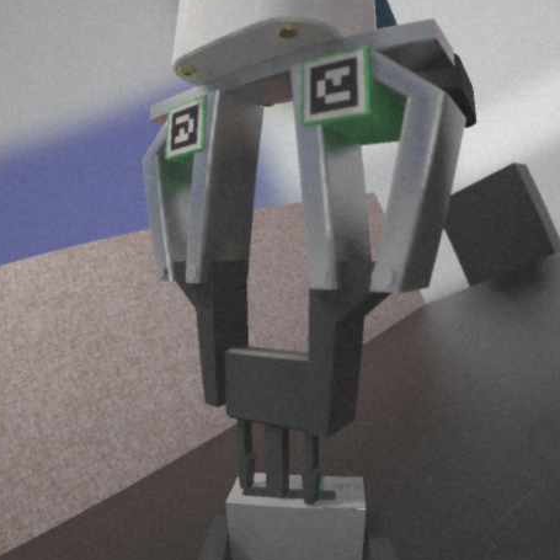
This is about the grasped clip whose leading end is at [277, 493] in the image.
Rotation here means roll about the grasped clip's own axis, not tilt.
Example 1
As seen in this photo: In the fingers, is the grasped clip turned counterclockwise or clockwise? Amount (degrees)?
10° counterclockwise
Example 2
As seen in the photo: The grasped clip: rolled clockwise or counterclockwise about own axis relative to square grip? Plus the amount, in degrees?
10° counterclockwise
